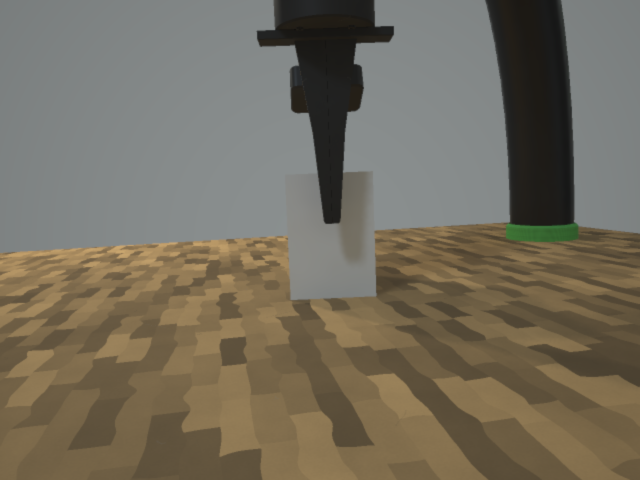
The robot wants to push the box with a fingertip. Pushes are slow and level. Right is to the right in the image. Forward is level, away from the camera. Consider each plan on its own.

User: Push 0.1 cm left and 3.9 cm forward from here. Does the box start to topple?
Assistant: No.

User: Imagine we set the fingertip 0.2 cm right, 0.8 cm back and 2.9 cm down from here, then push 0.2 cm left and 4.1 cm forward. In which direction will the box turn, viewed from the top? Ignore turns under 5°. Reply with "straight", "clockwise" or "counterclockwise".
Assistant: straight

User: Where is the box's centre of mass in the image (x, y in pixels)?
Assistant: (328, 230)

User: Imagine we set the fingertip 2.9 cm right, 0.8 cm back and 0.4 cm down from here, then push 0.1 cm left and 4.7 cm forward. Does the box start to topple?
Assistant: No

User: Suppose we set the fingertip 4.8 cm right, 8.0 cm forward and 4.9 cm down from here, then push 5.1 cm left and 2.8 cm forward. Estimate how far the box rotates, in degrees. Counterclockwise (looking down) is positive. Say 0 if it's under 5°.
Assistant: 41

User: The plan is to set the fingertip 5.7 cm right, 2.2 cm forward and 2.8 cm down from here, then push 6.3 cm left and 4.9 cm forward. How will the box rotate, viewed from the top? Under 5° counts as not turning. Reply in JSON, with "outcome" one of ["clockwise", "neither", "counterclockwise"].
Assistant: {"outcome": "clockwise"}
